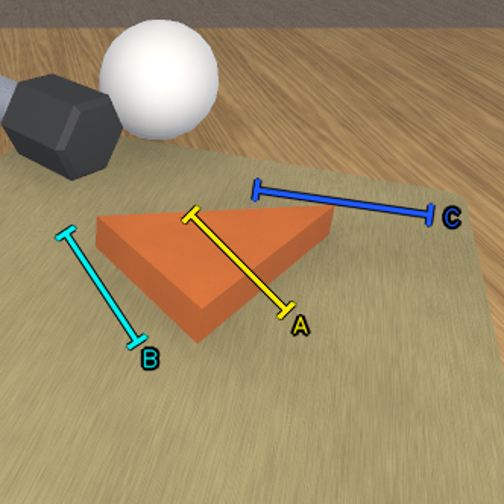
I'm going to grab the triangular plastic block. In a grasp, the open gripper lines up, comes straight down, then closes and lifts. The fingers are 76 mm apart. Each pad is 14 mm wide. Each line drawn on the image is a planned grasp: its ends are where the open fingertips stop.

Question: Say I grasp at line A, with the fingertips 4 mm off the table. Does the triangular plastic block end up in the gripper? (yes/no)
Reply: yes
